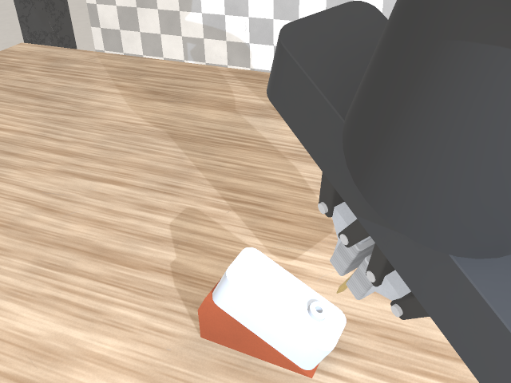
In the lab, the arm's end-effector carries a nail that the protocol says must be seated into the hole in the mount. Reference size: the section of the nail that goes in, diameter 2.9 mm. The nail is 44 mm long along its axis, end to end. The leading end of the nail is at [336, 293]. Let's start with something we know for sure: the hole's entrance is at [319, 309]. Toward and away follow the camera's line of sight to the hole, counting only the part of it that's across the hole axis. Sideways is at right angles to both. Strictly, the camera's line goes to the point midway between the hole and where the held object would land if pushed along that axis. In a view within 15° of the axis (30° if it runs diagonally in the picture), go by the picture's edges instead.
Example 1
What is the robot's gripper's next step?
Swing the nail's back end 3.5° to the left and 2.3° further from the camera, pivoting on its tip. Move the nail 1.0 mm to the left and 1.5 mm nearer to the camera. Then push it straight in.

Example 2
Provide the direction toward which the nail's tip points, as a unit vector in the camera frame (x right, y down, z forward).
[-0.41, 0.60, 0.69]

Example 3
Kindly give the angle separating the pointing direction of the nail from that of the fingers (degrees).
19.5°

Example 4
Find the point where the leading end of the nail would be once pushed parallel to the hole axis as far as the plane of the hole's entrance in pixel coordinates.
[322, 309]

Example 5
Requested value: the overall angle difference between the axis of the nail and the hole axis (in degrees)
4.2°
